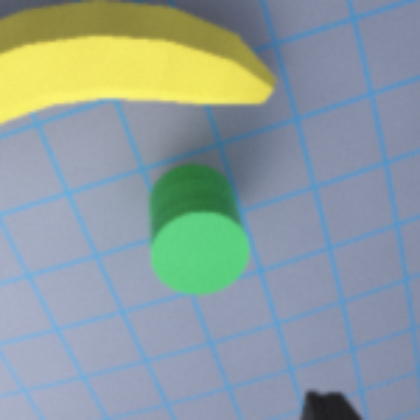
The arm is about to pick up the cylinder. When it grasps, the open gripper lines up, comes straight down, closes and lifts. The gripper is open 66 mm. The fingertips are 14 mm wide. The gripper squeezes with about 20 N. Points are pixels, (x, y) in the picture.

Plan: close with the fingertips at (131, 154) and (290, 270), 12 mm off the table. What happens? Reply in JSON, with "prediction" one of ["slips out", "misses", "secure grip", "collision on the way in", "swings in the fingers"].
{"prediction": "secure grip"}
